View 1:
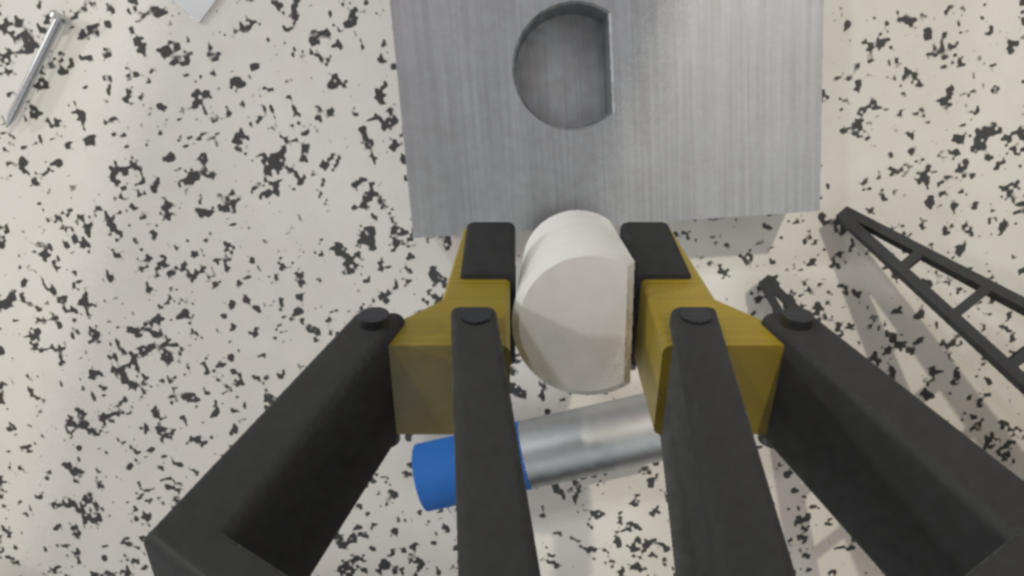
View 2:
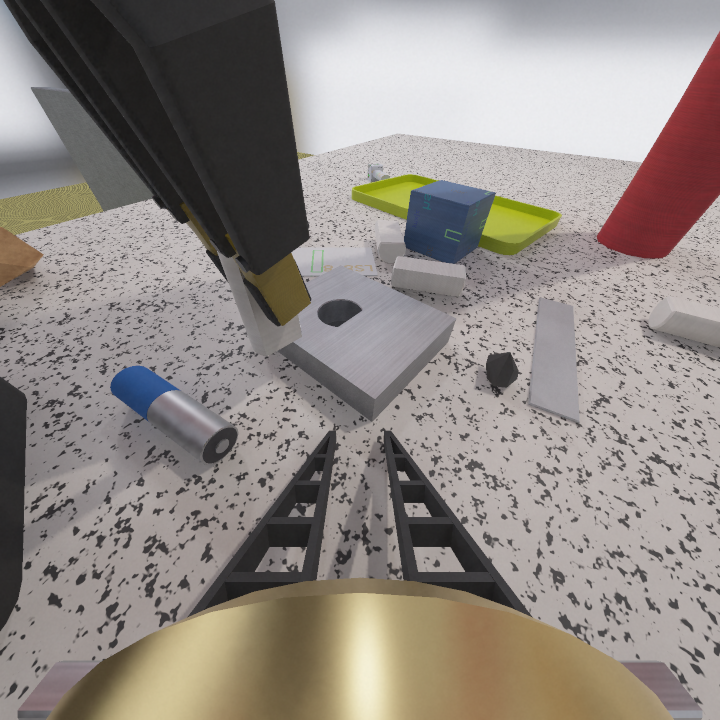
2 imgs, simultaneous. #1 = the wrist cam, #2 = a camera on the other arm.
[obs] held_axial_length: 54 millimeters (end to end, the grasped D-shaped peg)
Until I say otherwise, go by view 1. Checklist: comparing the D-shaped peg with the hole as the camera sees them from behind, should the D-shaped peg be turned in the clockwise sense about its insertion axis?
No
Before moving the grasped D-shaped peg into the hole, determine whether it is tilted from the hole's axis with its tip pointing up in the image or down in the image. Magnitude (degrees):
0 degrees
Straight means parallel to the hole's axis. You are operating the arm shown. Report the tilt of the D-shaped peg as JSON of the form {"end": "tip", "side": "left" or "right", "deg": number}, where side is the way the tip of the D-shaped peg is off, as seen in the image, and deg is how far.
{"end": "tip", "side": "right", "deg": 2}
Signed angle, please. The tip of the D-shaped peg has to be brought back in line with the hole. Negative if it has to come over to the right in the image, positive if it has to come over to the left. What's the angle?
2°
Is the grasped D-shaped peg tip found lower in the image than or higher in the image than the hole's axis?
lower
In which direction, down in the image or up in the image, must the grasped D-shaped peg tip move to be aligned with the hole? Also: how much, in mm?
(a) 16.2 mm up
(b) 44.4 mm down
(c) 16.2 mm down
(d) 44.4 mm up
d
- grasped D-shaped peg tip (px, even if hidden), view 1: (576, 263)
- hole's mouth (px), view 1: (574, 66)
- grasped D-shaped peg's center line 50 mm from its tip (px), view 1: (587, 318)
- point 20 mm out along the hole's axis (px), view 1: (580, 59)
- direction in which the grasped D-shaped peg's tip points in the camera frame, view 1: [0.05, -0.22, 0.98]
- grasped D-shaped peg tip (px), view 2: (277, 341)
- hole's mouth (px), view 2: (340, 312)
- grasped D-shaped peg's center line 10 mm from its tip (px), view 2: (273, 325)
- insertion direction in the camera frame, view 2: [-0.03, 0.69, 0.72]
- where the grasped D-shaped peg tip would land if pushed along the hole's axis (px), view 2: (279, 347)
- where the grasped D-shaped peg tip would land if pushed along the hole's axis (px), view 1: (575, 259)
